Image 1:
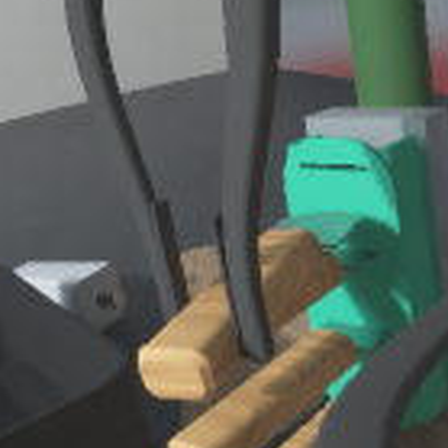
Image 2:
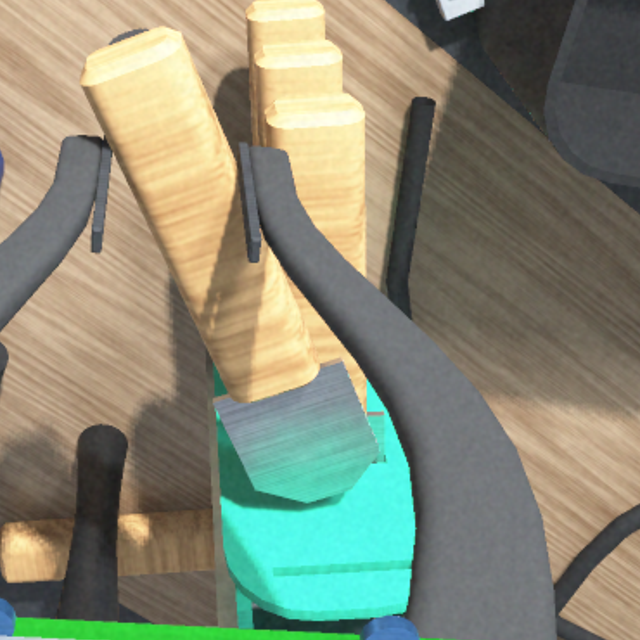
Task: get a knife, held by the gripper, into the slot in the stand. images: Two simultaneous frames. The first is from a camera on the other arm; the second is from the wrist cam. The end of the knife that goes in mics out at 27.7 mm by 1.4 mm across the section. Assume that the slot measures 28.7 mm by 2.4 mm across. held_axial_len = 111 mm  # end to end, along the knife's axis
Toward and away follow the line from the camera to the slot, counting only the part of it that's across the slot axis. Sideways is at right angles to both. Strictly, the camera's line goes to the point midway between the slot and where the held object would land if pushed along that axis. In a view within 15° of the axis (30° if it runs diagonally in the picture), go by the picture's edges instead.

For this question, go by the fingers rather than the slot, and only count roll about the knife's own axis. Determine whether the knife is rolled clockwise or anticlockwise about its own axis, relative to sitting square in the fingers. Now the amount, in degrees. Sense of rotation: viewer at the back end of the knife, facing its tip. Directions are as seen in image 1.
0°
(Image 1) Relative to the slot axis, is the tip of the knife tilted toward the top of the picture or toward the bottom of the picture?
Up
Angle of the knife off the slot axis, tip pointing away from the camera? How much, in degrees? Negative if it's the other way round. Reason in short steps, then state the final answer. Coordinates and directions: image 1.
Tip at x=328, y=211
50 mm back along its center line: x=272, y=269
If it were straight, that would be at x=229, y=268
The difference has a component of 31.3 px nearer to the camera
At about 2.26 px/mm, that's 31.3 / 2.26 = 13.8 mm
Its back end leans asin(13.8 / 50) = 16° that way, so its tip points further from the camera
Answer: 16
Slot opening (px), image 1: x=332, y=167
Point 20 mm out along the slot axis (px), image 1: x=295, y=185
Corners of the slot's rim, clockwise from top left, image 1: x=299, y=162, x=366, y=165, x=367, y=172, x=300, y=169
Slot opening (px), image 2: x=342, y=568
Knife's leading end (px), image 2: x=329, y=495
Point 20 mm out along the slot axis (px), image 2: x=341, y=493
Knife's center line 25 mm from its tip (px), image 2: x=290, y=409
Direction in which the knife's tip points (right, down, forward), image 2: [0.38, 0.84, 0.38]
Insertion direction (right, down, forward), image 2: [0.08, 0.91, 0.41]
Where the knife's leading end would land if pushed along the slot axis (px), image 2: x=329, y=518
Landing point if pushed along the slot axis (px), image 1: x=339, y=205
